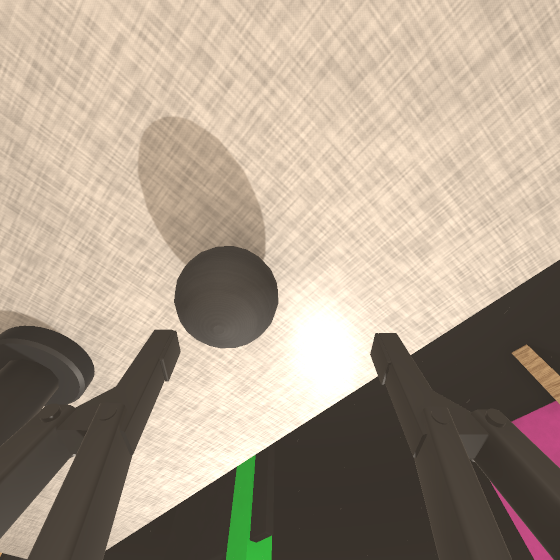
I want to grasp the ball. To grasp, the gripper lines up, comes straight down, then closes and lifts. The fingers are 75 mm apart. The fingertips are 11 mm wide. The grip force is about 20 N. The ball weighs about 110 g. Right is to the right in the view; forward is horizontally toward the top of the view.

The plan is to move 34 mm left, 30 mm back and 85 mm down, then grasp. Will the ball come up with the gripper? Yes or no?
Yes
